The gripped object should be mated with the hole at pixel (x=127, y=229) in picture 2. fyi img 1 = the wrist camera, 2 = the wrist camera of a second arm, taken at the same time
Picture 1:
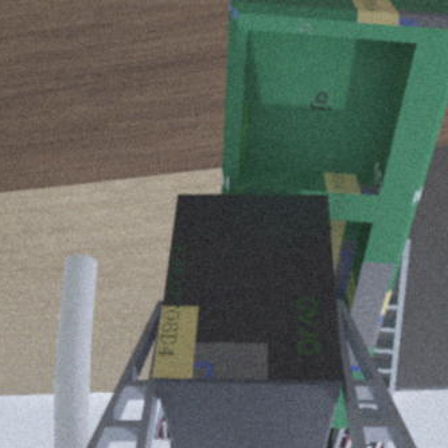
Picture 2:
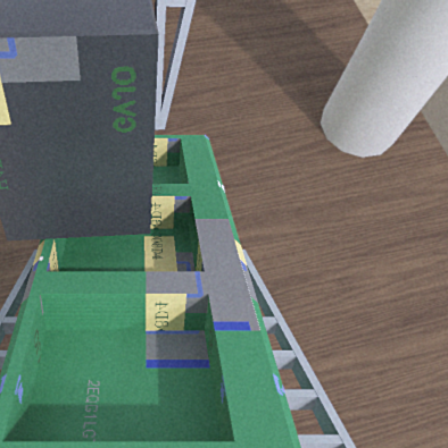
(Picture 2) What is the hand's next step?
Tilt the gripped object's rear end 14.6 deg farther from the camera, pivoting on its leading end. Twist it 4.5 deg clockwise, as seen from its rear end. Move the gripped object 13.1 mm right and 14.6 mm closer to the camera. Then slide it straight in.
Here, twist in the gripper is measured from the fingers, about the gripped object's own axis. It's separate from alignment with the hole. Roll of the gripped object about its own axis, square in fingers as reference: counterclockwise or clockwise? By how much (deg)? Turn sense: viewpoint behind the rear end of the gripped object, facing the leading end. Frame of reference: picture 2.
counterclockwise, 0.4 deg
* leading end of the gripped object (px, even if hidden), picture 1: (252, 243)
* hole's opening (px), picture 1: (295, 273)
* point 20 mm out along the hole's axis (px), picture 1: (299, 314)
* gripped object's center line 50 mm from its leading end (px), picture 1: (248, 398)
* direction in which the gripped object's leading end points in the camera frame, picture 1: [0.03, -0.82, 0.57]
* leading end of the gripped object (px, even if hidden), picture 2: (79, 190)
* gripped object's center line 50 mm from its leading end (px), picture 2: (59, 18)
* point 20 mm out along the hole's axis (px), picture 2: (125, 163)
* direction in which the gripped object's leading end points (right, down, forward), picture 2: [-0.01, 0.62, 0.78]
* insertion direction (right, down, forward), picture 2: [0.00, 0.80, 0.60]
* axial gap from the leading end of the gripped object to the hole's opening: 5.3 mm
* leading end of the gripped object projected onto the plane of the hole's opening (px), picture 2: (81, 206)
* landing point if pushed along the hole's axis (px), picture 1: (253, 233)
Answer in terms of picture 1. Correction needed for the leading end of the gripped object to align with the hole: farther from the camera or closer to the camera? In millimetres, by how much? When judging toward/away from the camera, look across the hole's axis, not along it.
farther, 15.1 mm
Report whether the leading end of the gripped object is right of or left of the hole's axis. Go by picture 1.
left
